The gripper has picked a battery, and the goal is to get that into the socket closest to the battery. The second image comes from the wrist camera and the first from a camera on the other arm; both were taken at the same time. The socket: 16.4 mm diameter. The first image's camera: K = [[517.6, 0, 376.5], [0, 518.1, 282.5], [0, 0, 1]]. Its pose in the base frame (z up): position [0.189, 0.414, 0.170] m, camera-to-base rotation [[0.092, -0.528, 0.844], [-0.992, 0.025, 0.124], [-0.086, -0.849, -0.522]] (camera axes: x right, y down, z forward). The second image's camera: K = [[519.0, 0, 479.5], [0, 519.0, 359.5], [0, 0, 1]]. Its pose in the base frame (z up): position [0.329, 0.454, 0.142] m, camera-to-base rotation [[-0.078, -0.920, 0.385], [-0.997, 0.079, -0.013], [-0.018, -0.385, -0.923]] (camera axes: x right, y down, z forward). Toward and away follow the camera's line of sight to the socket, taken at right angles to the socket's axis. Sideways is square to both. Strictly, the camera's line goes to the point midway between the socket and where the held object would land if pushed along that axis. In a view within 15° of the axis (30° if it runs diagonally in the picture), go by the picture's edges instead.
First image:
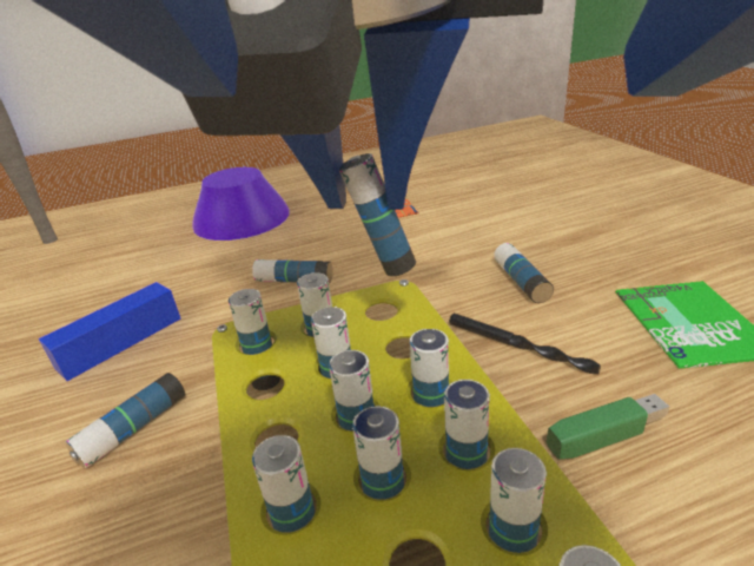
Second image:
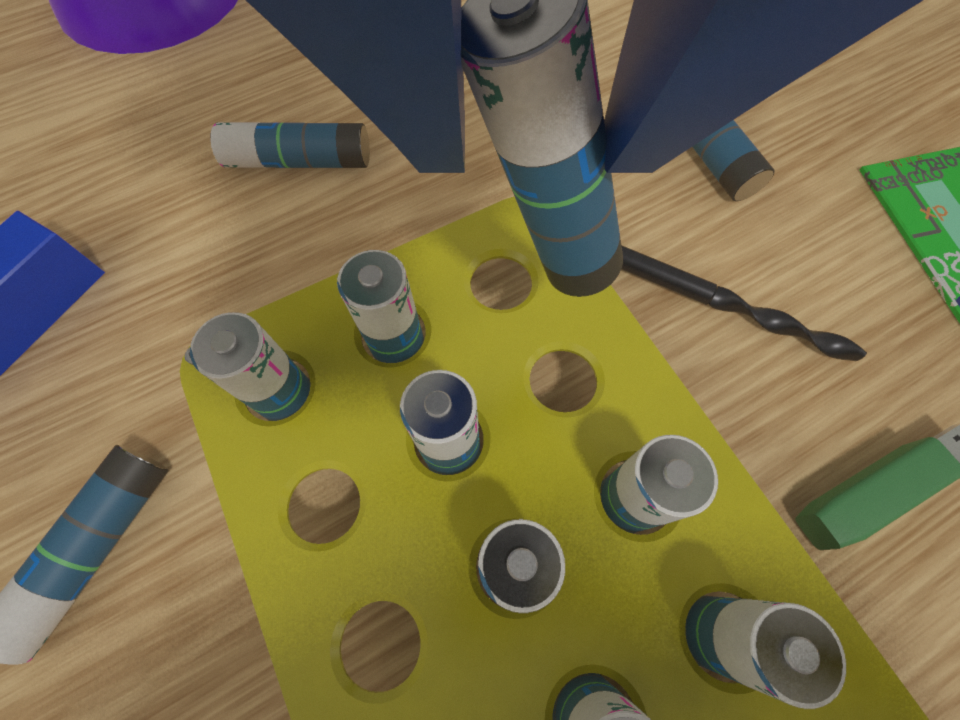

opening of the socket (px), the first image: [403, 345]
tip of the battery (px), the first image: [401, 267]
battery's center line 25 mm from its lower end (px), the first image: [379, 217]
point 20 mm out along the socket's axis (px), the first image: [400, 308]
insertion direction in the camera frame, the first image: [0.09, 0.85, 0.52]
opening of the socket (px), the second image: [563, 378]
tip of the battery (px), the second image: [583, 263]
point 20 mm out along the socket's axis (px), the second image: [576, 343]
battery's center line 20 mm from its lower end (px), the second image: [565, 195]
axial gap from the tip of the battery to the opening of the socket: 34.3 mm
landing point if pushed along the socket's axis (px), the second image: [560, 340]
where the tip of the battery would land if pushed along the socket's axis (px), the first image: [405, 331]
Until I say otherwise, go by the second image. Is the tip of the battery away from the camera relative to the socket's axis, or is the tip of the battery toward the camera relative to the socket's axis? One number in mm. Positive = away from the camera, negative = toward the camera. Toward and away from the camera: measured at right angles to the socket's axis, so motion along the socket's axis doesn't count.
9.3
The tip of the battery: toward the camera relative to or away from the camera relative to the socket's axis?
away
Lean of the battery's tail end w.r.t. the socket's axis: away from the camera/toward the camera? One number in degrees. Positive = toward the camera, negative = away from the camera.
7
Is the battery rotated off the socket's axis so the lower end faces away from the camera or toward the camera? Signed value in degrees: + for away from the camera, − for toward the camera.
7
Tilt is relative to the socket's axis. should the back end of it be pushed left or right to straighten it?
right
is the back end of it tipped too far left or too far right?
left
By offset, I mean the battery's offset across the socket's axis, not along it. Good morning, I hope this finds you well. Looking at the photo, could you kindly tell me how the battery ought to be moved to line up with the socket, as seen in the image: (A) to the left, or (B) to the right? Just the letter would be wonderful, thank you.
B
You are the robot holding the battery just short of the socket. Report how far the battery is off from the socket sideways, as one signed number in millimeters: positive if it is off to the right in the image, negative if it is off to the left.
-3.6 mm
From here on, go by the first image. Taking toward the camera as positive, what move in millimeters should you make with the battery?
9.9 mm
